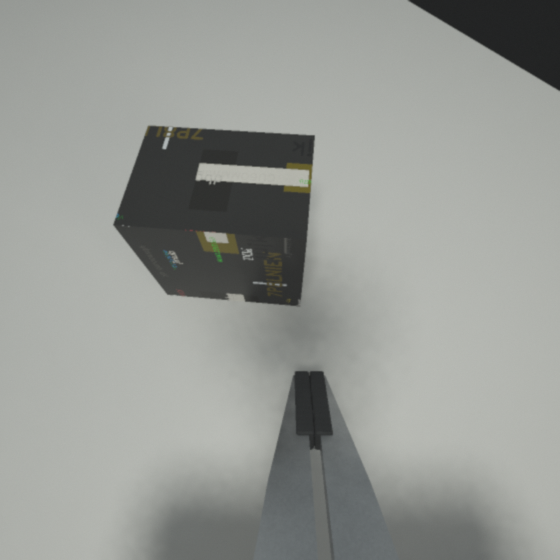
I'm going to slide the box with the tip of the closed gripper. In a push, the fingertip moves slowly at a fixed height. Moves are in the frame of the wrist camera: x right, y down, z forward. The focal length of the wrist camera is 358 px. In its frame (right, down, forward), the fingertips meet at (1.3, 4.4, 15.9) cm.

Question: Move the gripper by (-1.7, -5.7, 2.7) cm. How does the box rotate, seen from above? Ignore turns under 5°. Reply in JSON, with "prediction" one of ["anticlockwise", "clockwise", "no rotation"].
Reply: {"prediction": "anticlockwise"}

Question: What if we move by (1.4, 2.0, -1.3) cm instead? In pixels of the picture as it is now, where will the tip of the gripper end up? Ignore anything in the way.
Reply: (345, 436)

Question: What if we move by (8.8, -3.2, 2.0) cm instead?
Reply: (481, 303)
